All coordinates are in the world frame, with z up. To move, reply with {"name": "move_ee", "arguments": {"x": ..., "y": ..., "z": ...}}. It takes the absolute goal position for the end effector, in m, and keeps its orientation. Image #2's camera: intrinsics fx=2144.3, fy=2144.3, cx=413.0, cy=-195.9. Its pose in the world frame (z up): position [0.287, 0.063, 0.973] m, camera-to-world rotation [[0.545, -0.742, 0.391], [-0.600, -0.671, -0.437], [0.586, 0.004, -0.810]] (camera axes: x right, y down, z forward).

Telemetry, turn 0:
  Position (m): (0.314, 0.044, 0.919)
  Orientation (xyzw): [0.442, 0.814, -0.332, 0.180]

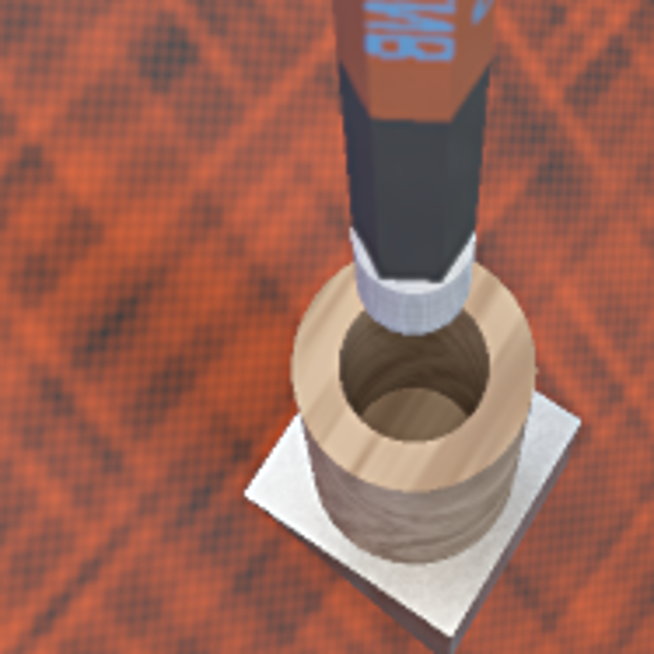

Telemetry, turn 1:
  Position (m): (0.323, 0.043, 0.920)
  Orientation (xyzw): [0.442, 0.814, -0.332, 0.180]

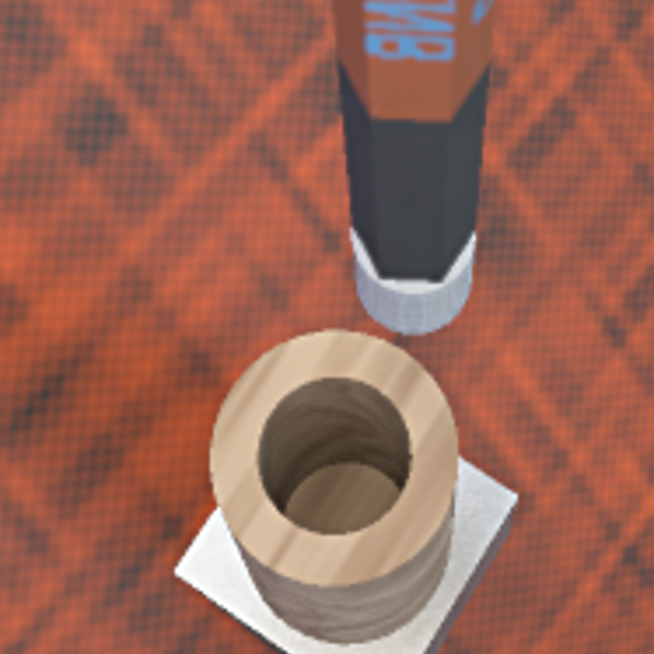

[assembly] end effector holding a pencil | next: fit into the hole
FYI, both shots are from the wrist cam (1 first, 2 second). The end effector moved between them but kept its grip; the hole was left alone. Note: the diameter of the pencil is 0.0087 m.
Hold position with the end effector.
{"name": "move_ee", "arguments": {"x": 0.323, "y": 0.043, "z": 0.920}}
